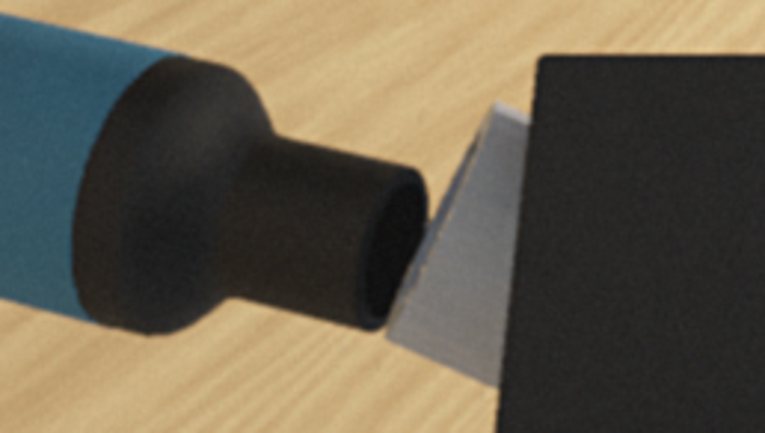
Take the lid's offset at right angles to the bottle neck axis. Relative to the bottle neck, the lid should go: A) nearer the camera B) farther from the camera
B

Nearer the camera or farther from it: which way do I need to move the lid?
Farther from it.

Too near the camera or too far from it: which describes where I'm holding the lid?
Too near the camera.

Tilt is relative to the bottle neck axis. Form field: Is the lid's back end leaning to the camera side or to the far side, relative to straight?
The back end leans 24° to the far side.

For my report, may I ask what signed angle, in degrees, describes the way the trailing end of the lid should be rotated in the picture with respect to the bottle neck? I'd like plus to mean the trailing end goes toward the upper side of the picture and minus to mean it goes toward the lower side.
+11°

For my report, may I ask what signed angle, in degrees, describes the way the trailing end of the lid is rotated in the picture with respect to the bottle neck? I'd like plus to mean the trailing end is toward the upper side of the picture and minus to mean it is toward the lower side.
-11°

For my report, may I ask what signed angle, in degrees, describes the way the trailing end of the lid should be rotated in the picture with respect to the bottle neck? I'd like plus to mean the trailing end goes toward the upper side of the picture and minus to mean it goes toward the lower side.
+11°

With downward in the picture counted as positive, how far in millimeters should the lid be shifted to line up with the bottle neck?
+2.8 mm

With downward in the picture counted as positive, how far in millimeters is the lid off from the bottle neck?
-2.8 mm

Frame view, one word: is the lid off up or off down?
up
